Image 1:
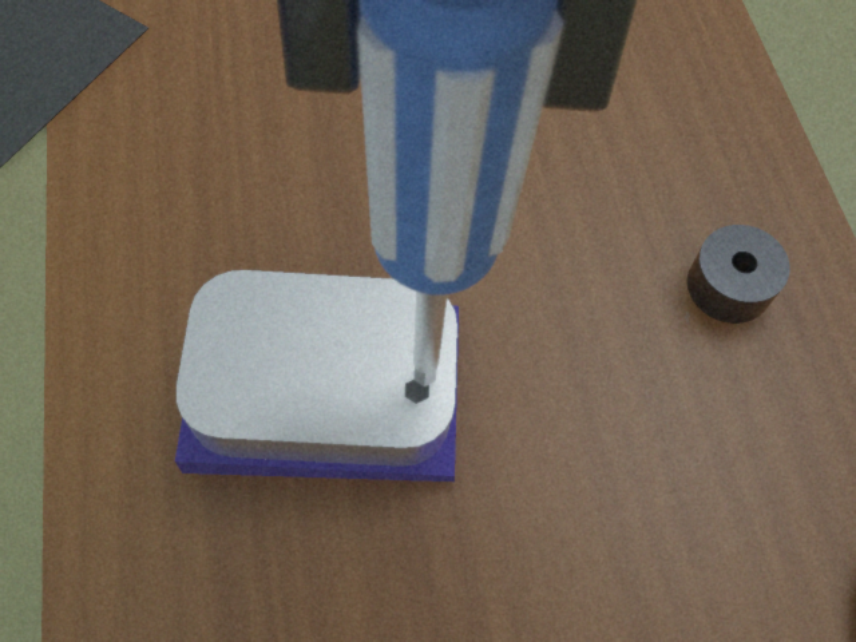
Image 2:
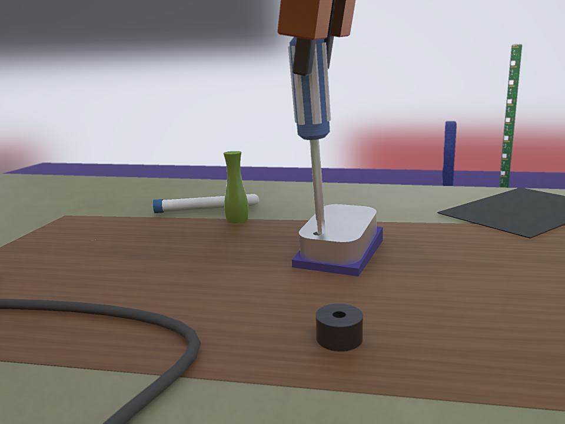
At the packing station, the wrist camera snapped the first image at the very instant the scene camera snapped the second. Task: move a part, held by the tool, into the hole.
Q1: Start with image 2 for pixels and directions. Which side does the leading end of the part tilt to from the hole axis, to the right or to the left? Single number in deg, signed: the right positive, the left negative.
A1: 1
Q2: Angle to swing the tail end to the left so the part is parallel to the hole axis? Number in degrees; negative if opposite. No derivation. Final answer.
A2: -1
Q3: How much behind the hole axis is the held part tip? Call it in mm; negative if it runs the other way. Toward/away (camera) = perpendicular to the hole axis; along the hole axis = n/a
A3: -2.8
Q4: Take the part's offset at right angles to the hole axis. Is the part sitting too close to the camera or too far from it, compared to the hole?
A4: Too close
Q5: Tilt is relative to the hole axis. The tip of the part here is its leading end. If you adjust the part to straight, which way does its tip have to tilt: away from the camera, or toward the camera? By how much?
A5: Away from the camera, 2 degrees
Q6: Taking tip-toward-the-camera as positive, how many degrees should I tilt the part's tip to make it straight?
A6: -2 degrees
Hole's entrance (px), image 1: (416, 390)
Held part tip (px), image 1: (425, 375)
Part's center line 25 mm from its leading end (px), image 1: (428, 335)
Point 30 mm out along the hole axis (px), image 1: (423, 339)
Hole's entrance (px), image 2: (317, 233)
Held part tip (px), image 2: (321, 233)
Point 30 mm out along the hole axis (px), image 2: (315, 191)
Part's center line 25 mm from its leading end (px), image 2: (318, 197)
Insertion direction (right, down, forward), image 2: [0.08, 0.93, 0.36]
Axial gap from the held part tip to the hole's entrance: 1.4 mm
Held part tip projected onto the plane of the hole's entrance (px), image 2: (321, 235)
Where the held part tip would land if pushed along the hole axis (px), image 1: (424, 377)
